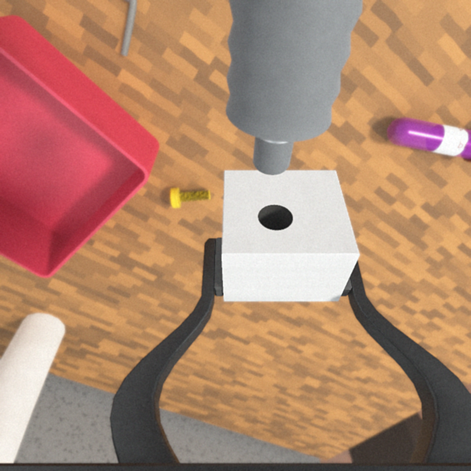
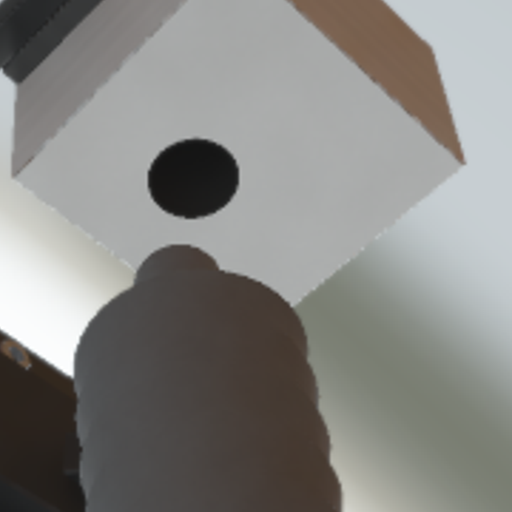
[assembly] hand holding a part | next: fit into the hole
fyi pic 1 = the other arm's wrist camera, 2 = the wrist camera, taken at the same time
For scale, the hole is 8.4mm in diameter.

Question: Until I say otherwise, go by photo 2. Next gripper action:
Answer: Swing the part's back end 3° to the left, pivoting on its tip. Shift the part 0.0021 m to the right and 0.0014 m away from the viewer. Then guide it straight in.

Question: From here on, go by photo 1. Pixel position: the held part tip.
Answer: (270, 164)

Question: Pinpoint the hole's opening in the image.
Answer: (275, 217)

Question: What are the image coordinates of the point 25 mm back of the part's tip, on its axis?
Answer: (291, 25)

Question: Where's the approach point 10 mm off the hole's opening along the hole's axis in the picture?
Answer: (279, 185)

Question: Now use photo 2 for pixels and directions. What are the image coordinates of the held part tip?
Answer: (176, 277)

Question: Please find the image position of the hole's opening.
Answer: (193, 179)

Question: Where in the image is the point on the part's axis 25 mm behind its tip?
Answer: (208, 488)

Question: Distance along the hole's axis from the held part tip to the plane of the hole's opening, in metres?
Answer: 0.0160 m

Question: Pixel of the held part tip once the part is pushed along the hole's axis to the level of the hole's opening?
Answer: (169, 168)

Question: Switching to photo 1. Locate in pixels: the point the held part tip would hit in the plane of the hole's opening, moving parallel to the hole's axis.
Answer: (265, 218)
